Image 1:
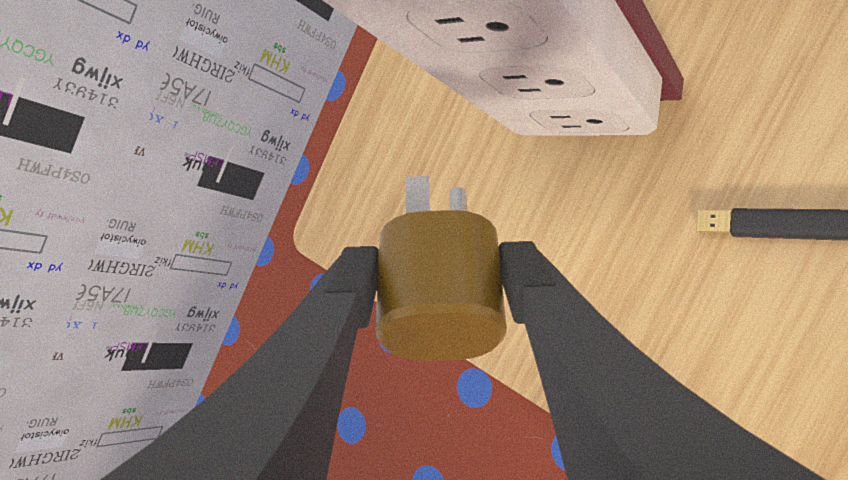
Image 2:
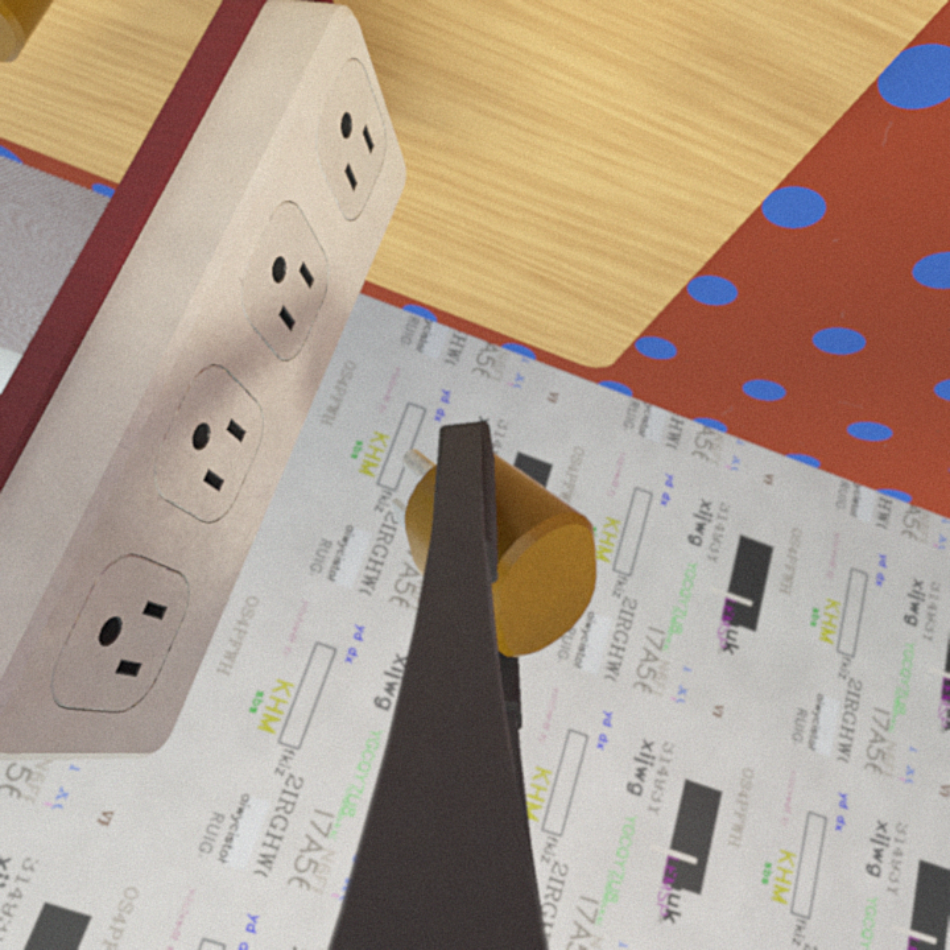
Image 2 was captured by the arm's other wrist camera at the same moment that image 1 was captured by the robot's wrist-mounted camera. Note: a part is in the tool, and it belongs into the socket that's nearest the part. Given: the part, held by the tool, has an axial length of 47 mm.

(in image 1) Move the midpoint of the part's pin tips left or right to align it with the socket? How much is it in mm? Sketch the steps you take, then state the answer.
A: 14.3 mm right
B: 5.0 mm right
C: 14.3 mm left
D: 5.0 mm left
Tip at (436, 192), socket at (477, 28)
Gap along the axis ≈ 43.4 mm
Pushed straight in, it lands at (457, 43)
Its miss has a component of 18.2 px left
Scale that way ≈ 3.62 px/mm
Offset = 18.2 / 3.62 = 5.0 mm
Answer: B
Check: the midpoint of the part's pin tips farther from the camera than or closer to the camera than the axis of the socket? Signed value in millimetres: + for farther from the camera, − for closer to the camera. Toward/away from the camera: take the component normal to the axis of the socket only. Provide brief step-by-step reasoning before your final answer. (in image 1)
Image 1: tip at (436, 192), socket at (477, 28)
Image 2: tip at (415, 478), socket at (214, 446)
Let g be the gap along the axis, d the offset away from image 1's camera, and s the offset to the right in image 1
s ≈ -5.0 mm
In image 1 it looks 44.6 mm out along the axis: 0.92 g + 0.38 d + 0.01 s = 44.6
In image 2 it looks -5.1 mm across the axis (down is positive): -0.72 d - 0.7 s = -5.1
Solving: g = 43.6 mm, d = 11.9 mm
Answer: +11.9
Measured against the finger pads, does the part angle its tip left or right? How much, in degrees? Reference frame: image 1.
0 deg
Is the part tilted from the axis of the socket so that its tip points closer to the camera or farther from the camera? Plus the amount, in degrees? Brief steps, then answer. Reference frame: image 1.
If it were straight, the part would be seen about 81° from end-on
It's seen about 48° from end-on
Its back end leans 81 - 48 = 33° closer to the camera, so its tip points farther from the camera
Answer: 33 deg farther
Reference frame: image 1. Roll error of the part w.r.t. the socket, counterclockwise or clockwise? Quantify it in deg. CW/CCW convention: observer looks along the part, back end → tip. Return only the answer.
27 deg clockwise
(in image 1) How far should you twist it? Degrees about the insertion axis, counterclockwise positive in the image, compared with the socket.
+27
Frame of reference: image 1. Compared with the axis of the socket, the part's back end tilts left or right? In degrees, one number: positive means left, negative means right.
-8
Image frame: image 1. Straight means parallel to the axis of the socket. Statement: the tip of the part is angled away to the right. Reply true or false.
false
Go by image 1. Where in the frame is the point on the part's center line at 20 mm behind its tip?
(438, 248)
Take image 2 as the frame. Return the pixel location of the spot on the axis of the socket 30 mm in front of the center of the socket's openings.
(334, 479)
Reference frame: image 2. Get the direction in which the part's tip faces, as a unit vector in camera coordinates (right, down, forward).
[-0.58, -0.44, 0.68]
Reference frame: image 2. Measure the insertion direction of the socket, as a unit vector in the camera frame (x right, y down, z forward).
[-0.94, -0.24, 0.25]
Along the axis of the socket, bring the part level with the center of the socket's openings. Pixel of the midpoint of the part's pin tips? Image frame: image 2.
(248, 434)
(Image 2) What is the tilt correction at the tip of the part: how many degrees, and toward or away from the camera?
30° toward the camera
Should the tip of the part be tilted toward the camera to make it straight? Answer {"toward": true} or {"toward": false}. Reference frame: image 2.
{"toward": true}
